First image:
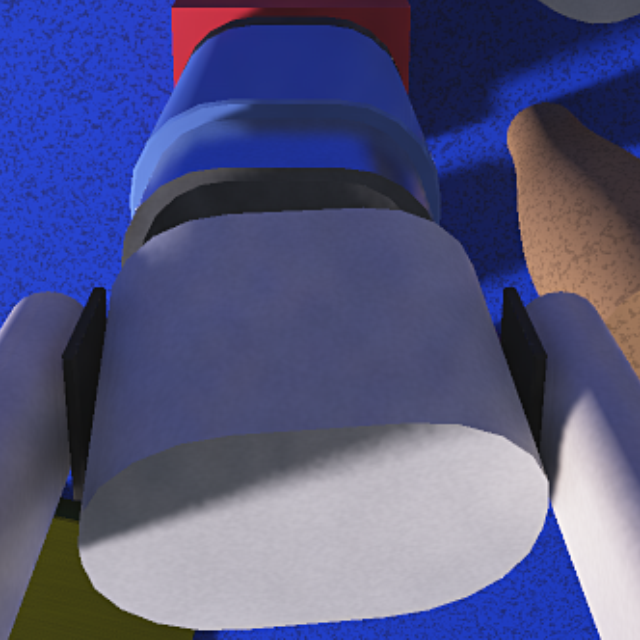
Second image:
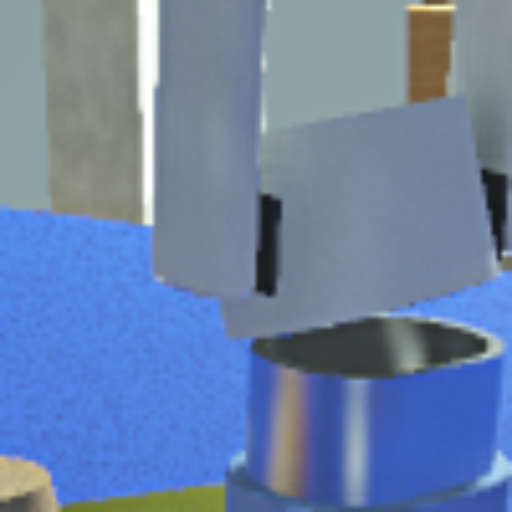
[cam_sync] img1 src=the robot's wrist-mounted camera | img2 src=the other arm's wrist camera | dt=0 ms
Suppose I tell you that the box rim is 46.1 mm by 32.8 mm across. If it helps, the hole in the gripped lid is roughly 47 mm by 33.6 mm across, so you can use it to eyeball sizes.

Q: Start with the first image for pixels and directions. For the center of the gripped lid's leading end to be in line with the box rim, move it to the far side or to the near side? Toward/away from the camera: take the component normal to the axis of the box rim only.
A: near side
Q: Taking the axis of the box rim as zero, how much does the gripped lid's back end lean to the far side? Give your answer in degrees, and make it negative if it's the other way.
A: 17
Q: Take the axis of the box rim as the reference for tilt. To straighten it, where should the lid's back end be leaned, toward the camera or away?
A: It should be leaned toward the camera.
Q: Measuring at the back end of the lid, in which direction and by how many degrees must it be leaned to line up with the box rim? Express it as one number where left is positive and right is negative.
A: +6°
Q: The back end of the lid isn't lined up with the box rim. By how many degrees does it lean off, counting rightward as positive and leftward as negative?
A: +6°
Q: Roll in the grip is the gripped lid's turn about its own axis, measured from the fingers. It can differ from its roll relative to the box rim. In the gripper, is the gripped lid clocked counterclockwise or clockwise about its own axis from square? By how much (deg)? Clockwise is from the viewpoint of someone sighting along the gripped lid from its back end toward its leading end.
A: 1 degree clockwise
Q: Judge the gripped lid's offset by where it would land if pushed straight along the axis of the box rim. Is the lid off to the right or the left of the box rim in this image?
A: The right
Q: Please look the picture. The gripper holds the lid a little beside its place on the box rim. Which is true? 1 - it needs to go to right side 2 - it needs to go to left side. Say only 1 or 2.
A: 2
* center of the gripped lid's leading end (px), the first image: (295, 310)
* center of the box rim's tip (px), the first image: (282, 274)
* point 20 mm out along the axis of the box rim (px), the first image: (278, 355)
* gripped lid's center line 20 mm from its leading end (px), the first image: (308, 441)
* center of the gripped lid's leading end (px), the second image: (366, 306)
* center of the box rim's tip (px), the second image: (379, 344)
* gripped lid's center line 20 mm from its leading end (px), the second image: (341, 189)
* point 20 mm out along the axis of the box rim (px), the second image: (387, 228)
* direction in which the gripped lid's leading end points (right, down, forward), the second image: [0.20, 0.97, 0.15]
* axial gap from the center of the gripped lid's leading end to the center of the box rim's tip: 6 mm
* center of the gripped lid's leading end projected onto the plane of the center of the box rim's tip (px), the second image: (363, 343)
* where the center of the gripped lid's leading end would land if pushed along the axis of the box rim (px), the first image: (295, 286)
